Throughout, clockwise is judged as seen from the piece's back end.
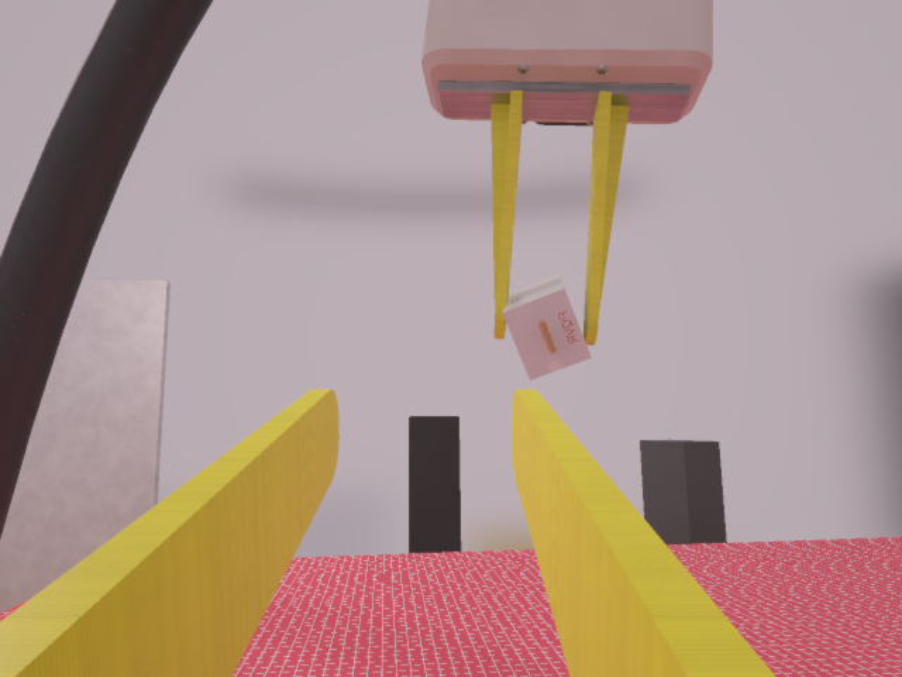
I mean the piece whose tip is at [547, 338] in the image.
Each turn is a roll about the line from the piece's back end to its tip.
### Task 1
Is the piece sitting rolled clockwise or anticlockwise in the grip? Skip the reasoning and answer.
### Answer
clockwise
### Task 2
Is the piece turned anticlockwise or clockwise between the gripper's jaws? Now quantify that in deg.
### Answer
clockwise, 25°
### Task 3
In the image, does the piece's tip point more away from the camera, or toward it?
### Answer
toward
